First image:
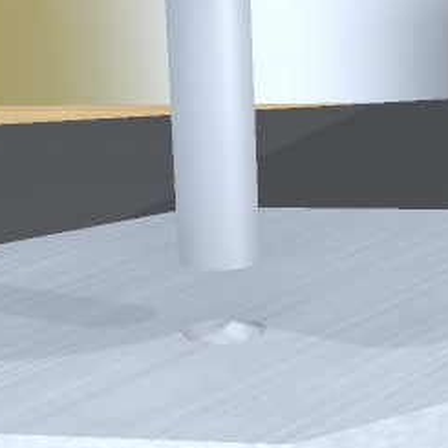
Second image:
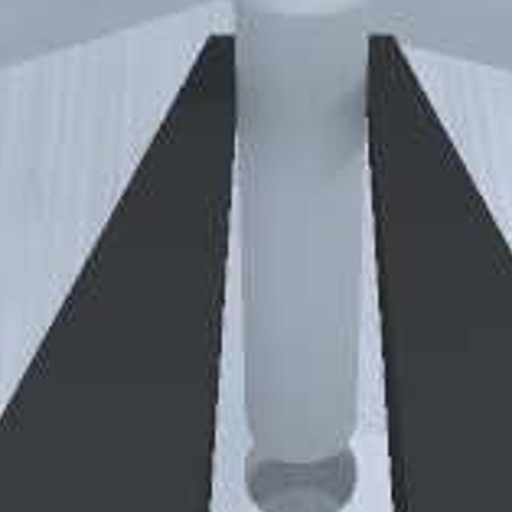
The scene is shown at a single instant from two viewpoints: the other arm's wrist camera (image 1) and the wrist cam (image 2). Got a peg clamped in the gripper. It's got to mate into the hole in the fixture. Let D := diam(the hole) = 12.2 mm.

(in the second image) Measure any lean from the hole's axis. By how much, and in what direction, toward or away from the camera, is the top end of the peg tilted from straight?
3° away from the camera
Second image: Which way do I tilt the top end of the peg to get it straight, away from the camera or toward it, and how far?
Toward the camera, 3 degrees
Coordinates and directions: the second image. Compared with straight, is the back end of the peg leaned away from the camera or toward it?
Away from the camera
